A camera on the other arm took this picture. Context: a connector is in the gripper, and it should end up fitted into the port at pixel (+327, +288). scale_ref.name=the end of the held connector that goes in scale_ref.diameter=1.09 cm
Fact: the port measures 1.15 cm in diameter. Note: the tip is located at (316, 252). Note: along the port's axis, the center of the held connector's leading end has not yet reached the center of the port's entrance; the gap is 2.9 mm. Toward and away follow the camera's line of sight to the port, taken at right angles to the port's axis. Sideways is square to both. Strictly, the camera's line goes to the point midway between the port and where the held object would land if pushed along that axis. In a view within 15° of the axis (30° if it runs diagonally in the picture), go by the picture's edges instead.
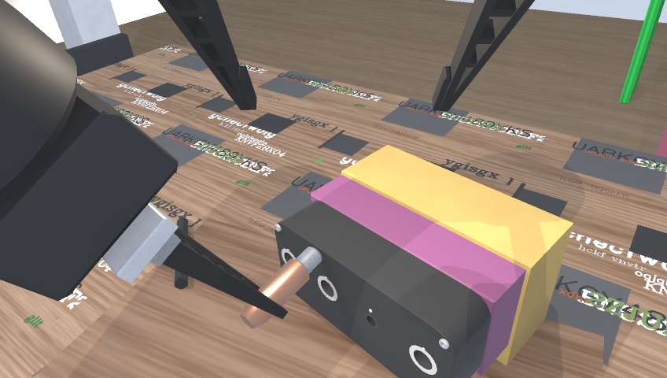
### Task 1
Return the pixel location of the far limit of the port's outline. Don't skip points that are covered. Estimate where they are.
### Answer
(323, 290)
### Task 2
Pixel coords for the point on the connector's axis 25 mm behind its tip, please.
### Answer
(285, 283)
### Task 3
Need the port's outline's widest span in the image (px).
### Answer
20
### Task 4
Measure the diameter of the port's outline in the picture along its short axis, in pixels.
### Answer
9
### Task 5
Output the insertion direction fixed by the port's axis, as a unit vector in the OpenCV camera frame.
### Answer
[0.72, -0.43, 0.54]
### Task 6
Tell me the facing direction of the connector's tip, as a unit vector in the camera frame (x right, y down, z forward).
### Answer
[0.64, -0.58, 0.51]
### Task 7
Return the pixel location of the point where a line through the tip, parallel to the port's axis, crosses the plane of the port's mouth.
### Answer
(320, 249)
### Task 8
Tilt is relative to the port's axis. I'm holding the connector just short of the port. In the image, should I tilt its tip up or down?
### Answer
Down
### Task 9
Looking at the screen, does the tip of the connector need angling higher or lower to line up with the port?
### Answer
Lower
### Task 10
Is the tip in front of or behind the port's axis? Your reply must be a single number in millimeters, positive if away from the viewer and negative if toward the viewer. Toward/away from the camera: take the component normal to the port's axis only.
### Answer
-20.0
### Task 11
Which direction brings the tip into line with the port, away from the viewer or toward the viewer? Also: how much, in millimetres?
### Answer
20.0 mm away
